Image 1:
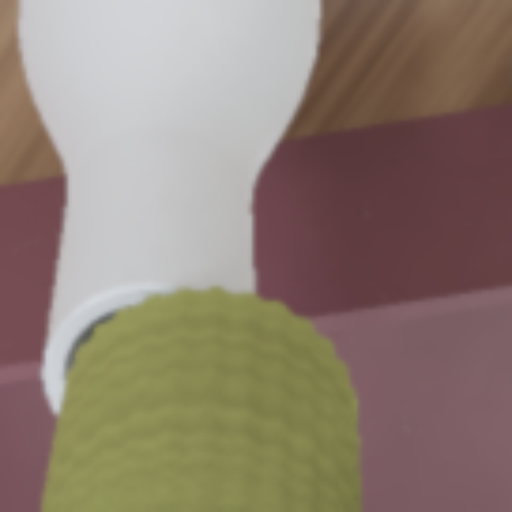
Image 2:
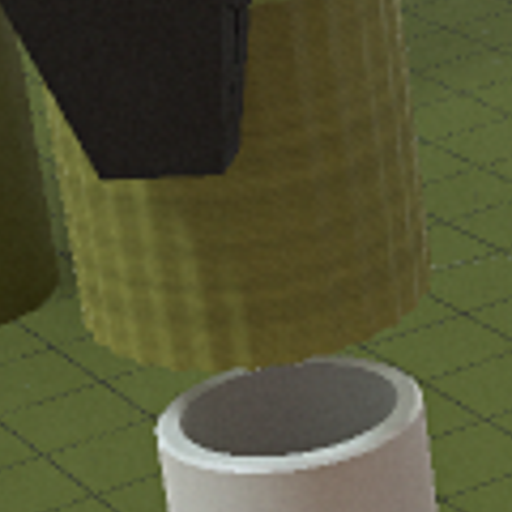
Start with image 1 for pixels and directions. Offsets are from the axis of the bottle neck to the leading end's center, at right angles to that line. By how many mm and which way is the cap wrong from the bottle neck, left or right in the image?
4.1 mm right
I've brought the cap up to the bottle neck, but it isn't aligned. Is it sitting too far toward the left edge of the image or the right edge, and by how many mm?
The right edge, 4.1 mm
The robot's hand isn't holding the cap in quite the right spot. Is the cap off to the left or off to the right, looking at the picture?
It's off to the right.
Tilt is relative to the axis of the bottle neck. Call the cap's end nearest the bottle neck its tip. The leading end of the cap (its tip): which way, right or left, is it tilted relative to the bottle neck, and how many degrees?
Right, 2.6°
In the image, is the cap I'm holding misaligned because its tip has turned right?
Yes
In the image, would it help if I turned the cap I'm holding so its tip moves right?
No
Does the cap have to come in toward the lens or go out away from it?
out
